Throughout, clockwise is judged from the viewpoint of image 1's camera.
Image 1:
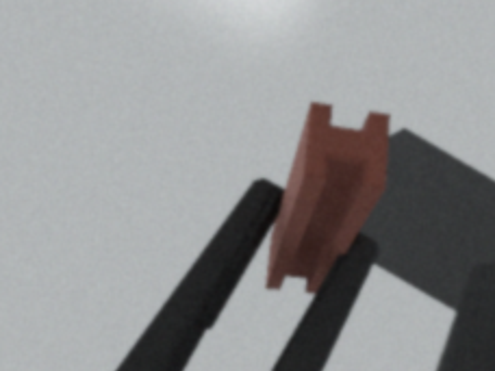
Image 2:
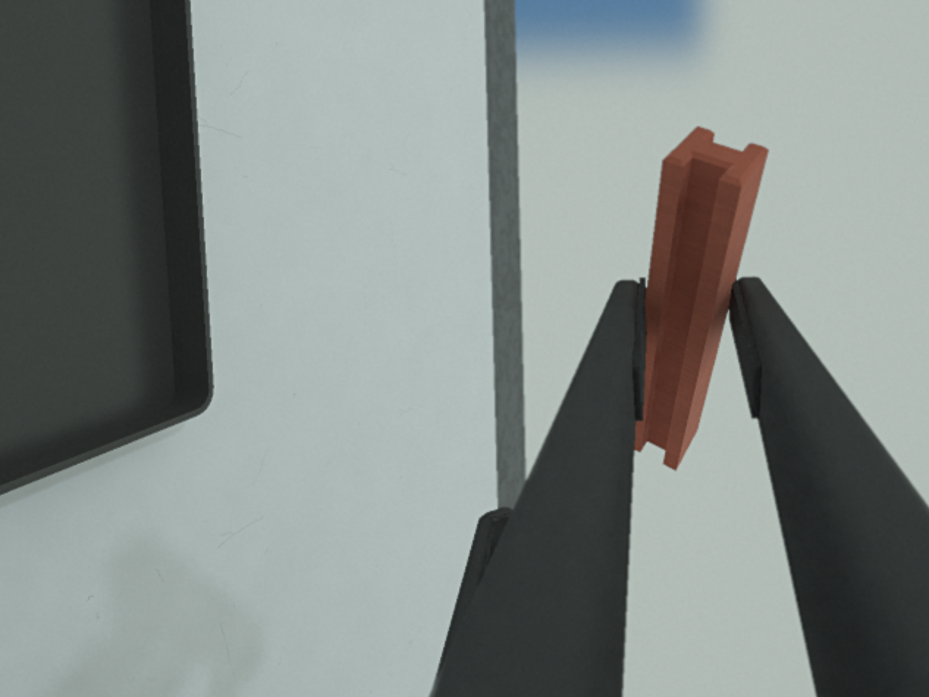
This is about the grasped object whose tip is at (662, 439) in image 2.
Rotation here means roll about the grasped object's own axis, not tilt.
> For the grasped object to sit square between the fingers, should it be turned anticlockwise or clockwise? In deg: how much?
clockwise, 26 degrees
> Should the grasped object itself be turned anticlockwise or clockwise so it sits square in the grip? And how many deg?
clockwise, 26 degrees
